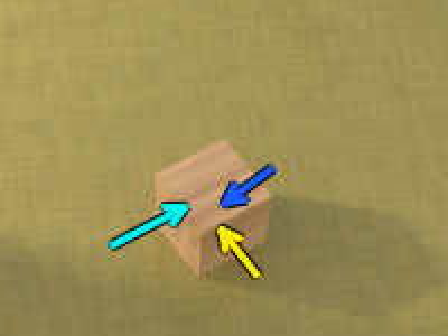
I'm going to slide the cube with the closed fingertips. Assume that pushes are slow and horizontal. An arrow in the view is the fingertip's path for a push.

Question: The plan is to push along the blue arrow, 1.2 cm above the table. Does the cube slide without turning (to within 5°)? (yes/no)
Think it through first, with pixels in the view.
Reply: The push goes from (270, 169) to (225, 203).
In the view, it goes mostly left.
The center of mass is at (211, 207). Projected to the push's height, it's at (211, 213).
The push's line passes through the center of mass.
Pushing left, through the center of mass, slides it with almost no turn.
Answer: yes
